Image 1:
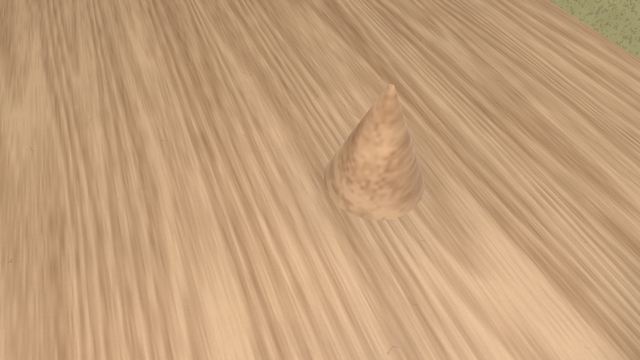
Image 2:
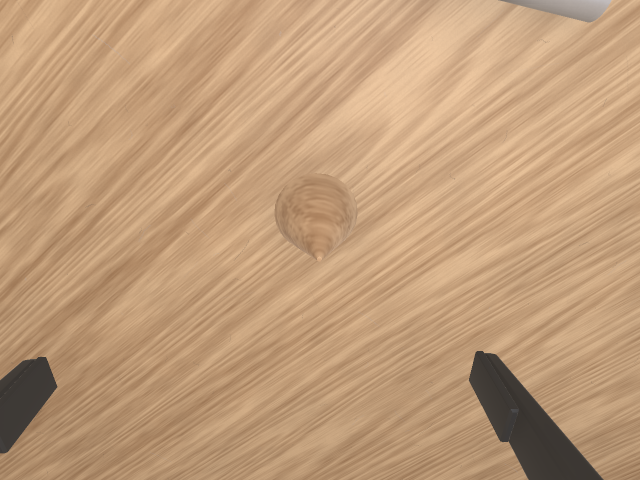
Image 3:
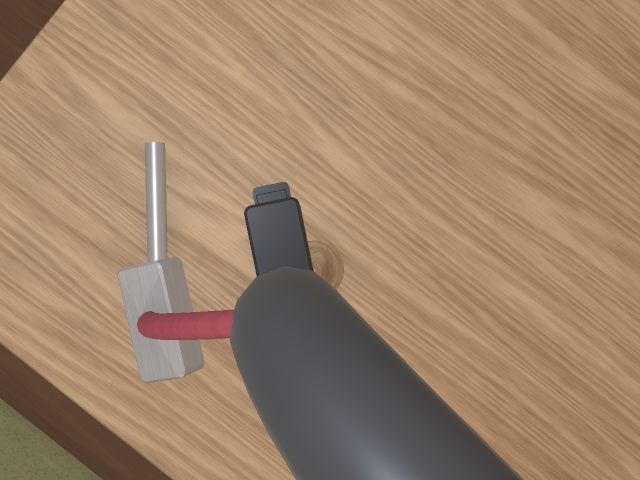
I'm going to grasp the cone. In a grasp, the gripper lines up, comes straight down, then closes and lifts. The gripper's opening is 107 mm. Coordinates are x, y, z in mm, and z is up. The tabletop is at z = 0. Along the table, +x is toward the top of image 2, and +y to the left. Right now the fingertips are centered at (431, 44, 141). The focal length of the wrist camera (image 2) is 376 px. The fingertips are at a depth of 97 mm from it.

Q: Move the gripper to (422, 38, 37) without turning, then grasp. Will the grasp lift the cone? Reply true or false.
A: true
